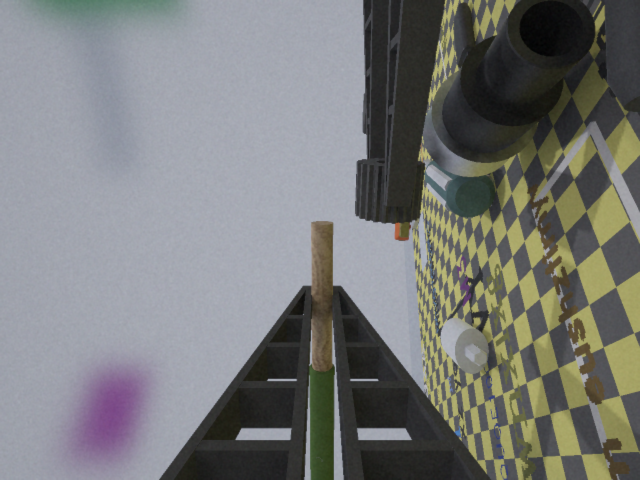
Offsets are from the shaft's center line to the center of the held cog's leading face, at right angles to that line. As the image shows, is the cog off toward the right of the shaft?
Yes
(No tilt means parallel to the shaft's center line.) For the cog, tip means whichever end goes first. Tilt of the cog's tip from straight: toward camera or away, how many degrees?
Away, 7°
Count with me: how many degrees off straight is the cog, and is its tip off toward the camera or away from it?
7 degrees, away from the camera.
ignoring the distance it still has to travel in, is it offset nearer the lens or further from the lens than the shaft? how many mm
further from the lens, 4 mm
